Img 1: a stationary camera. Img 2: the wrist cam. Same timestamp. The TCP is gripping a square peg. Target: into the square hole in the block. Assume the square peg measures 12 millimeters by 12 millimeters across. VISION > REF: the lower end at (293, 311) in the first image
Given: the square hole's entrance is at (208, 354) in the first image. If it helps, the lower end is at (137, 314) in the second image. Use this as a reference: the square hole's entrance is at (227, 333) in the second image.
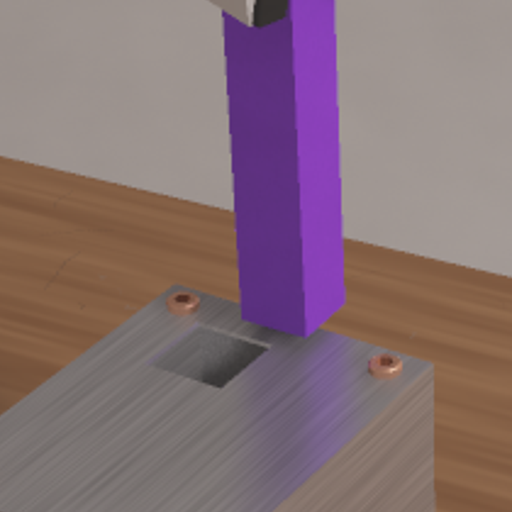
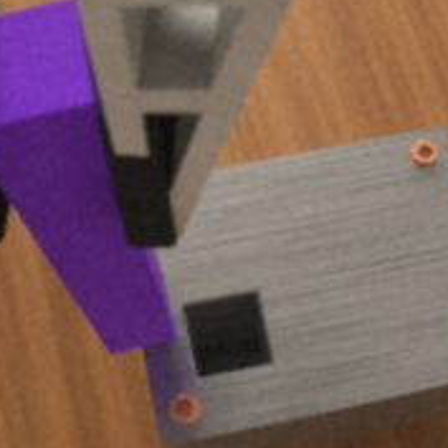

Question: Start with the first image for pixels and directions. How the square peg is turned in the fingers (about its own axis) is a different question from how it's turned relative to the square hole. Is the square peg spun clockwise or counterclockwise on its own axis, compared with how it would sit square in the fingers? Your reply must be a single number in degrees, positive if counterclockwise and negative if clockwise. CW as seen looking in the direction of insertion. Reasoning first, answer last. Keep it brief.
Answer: Across its lower end, its midline runs from (261, 302) to (325, 320)
Square in the fingers, that would run from (267, 298) to (319, 324)
So it's rolled about 16° counterclockwise
So: 16
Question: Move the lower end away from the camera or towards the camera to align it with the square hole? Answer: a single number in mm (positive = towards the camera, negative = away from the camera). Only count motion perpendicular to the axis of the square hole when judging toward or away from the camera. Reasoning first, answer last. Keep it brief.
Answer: The first image: lower end at (293, 311), square hole at (208, 354)
The second image: lower end at (137, 314), square hole at (227, 333)
Let g be the gap along the axis, d the offset away from the first image's camera, and s the offset to the right in the first image
s ≈ 13.7 mm
In the first image it looks 5.9 mm out along the axis: 0.85 g + 0.53 d - 0.01 s = 5.9
In the second image it looks 5.5 mm out along the axis: 0.26 g - 0.62 d + 0.74 s = 5.5
Solving: g = 1.9 mm, d = 8.3 mm
So: 8.3
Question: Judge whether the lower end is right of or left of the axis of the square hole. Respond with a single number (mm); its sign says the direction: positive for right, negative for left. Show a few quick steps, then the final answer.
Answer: Lower end at (293, 311), square hole at (208, 354)
Gap along the axis ≈ 1.9 mm
Pushed straight in, it lands at (293, 321)
Its miss has a component of 86.8 px right
Scale that way ≈ 6.32 px/mm
Offset = 86.8 / 6.32 = 13.7 mm
So: 13.7
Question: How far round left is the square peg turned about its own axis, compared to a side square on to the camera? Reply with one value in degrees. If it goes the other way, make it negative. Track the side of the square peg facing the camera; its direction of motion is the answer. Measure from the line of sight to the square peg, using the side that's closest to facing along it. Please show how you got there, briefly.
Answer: Across its lower end, its midline runs from (261, 302) to (325, 320)
Square to the camera, that would run from (255, 313) to (331, 309)
So it's rolled about 33° left
So: 33
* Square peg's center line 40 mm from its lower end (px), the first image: (282, 83)
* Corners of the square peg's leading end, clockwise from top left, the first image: (241, 319), (281, 285), (344, 303), (306, 338)
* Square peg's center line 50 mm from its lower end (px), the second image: (85, 205)
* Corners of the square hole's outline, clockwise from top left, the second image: (182, 305), (256, 290), (272, 362), (197, 378)
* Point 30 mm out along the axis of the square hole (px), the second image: (219, 280)
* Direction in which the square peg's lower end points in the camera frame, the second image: [0.00, 0.37, 0.93]
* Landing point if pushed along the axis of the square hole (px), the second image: (138, 317)
